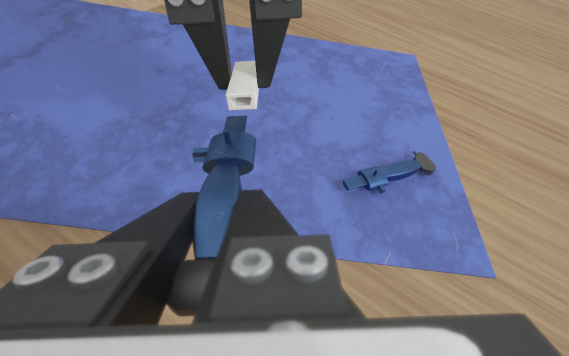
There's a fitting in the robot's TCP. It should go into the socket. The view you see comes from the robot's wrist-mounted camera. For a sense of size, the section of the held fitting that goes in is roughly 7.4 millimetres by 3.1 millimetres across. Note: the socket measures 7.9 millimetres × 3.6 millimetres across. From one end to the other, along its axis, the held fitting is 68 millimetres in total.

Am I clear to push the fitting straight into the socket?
Yes. It's lined up and straight, so guide it straight in.
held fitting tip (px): (237, 119)
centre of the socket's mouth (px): (241, 102)
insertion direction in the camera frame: [-0.02, -0.69, 0.73]
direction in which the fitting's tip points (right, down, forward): [-0.02, -0.69, 0.73]
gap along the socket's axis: 13 mm
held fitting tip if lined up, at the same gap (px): (237, 119)
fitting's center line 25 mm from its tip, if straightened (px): (228, 163)
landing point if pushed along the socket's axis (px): (241, 102)
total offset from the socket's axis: 0 mm
